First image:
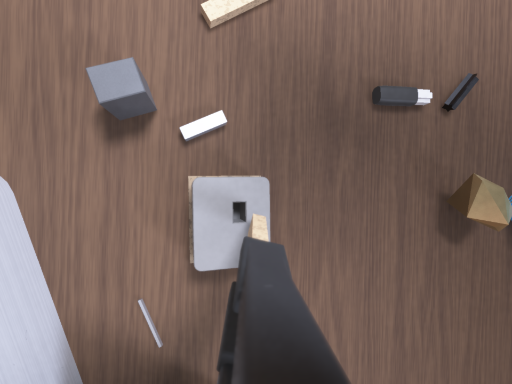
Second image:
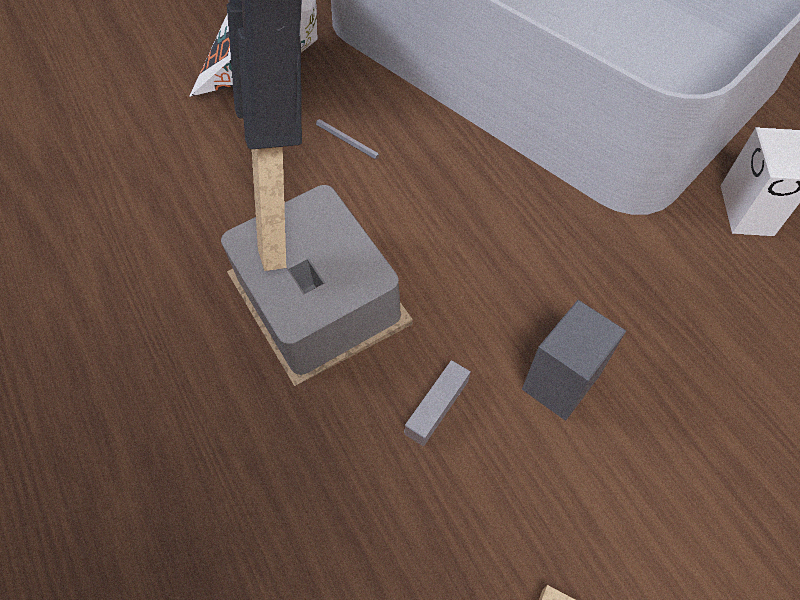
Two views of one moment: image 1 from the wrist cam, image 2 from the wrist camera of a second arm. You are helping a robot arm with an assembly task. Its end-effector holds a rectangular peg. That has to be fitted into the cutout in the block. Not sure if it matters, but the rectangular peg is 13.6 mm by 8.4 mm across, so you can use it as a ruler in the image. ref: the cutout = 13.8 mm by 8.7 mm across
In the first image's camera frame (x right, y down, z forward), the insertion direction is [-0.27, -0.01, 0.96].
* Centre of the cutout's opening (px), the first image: (239, 212)
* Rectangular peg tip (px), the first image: (256, 224)
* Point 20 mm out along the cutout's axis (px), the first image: (246, 215)
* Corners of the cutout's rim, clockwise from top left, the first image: (233, 202), (245, 202), (246, 222), (233, 222)
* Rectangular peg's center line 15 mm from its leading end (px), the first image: (256, 233)
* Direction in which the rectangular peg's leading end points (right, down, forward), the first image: [0.00, -0.23, 0.97]
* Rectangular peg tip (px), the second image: (271, 258)
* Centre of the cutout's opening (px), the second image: (305, 275)
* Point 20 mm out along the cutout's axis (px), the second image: (297, 246)
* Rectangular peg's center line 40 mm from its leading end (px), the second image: (267, 168)
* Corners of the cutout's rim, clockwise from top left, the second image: (288, 268), (307, 258), (323, 282), (304, 292)
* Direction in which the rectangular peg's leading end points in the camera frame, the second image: [-0.08, 0.76, 0.64]
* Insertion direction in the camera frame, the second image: [0.04, 0.51, 0.86]
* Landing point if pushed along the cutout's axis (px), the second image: (276, 272)
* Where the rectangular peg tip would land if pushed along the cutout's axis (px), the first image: (252, 222)
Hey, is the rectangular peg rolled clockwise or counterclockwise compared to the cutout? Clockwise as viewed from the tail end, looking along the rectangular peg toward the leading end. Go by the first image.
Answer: Clockwise
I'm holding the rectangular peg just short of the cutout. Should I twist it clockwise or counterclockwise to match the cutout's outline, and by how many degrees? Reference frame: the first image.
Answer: Counterclockwise, 13 degrees.
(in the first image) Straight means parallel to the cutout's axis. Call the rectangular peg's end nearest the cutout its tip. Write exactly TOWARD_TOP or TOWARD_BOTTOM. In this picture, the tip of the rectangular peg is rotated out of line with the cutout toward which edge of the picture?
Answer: TOWARD_TOP
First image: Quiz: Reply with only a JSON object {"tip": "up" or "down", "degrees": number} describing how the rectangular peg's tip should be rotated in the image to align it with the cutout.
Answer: {"tip": "down", "degrees": 13}
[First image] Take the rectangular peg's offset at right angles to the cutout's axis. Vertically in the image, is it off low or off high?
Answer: Low
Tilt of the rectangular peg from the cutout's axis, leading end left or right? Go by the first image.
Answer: Right
